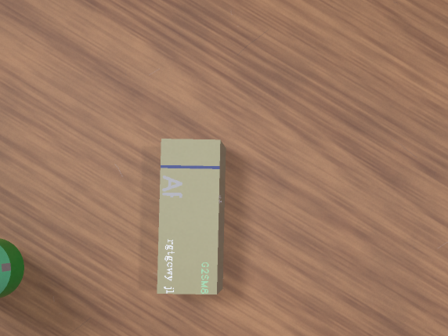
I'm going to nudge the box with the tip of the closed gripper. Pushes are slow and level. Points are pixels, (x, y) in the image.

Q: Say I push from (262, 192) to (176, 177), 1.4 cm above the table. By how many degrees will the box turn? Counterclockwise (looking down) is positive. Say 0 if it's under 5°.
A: 42
